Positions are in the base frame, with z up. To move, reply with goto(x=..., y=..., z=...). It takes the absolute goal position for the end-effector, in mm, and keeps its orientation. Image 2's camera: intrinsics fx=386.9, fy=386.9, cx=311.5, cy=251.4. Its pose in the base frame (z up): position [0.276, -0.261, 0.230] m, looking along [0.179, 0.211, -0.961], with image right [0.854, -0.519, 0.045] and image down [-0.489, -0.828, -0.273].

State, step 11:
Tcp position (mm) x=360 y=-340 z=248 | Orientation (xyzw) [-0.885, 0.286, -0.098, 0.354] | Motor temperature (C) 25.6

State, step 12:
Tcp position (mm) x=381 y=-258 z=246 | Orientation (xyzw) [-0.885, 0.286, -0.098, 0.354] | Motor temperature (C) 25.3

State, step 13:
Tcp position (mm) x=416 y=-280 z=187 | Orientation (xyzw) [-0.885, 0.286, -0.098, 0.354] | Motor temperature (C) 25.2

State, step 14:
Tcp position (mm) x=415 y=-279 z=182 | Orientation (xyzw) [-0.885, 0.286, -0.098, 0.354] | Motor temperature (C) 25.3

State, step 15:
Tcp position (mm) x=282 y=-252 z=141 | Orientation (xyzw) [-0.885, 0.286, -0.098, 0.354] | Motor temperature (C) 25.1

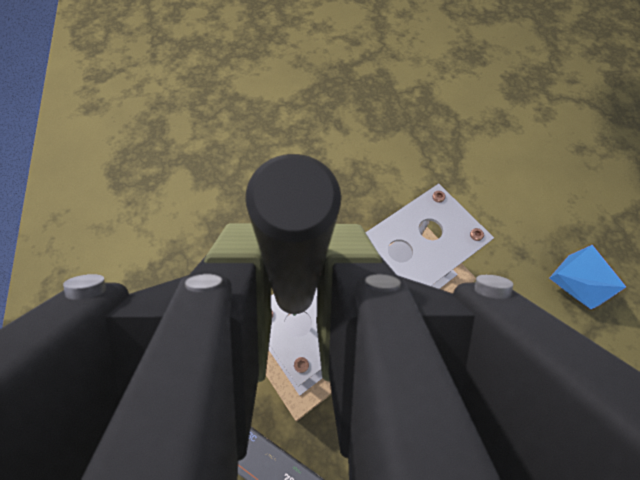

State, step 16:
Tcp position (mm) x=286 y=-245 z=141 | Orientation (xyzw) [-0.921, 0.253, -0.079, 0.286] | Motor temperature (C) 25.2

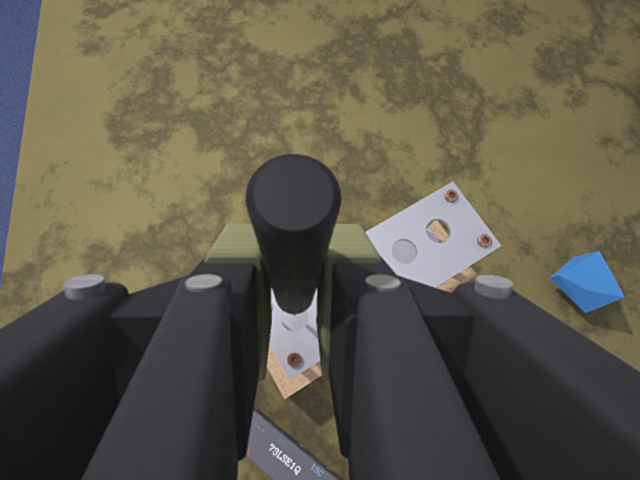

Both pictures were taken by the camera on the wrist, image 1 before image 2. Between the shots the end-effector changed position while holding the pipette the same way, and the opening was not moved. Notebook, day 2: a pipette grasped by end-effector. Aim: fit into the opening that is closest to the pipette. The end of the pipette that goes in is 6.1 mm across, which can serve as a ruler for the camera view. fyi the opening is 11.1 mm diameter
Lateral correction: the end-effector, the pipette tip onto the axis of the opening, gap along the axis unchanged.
goto(x=286, y=-246, z=141)
